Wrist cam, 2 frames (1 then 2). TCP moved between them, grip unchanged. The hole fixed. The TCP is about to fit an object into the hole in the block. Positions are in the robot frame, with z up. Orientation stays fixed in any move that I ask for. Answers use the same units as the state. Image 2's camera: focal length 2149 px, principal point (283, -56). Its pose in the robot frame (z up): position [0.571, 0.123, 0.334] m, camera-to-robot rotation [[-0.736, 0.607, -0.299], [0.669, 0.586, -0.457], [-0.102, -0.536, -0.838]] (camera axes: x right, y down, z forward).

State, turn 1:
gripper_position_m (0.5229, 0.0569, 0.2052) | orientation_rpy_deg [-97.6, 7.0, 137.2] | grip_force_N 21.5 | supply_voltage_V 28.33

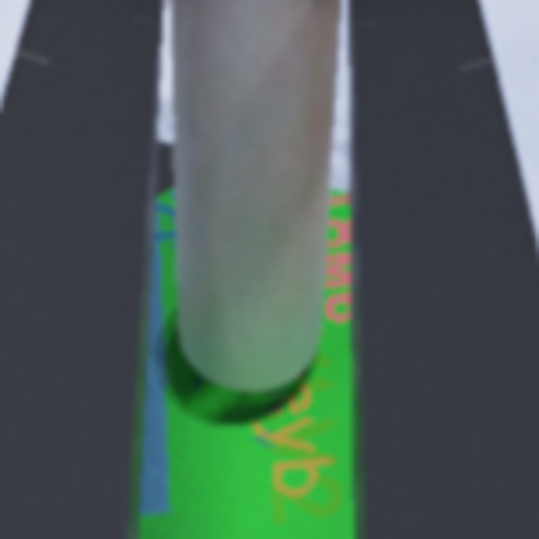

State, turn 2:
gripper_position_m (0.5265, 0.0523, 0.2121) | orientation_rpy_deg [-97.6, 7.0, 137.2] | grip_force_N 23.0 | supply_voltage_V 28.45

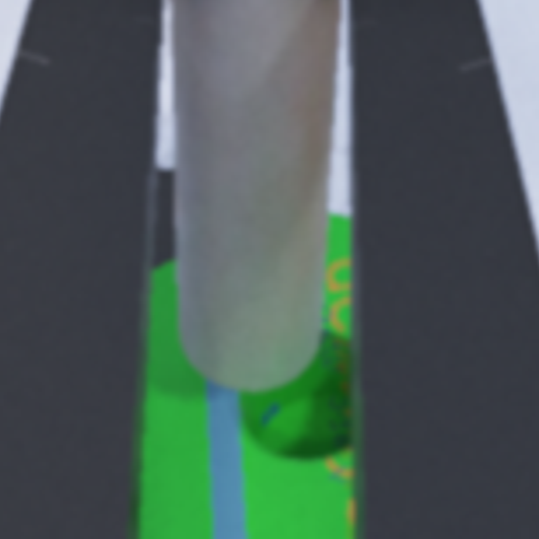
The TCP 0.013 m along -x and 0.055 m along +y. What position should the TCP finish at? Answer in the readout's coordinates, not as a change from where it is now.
(0.5135, 0.1073, 0.2121)

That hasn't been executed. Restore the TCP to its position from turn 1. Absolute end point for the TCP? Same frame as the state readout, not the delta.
(0.5229, 0.0569, 0.2052)
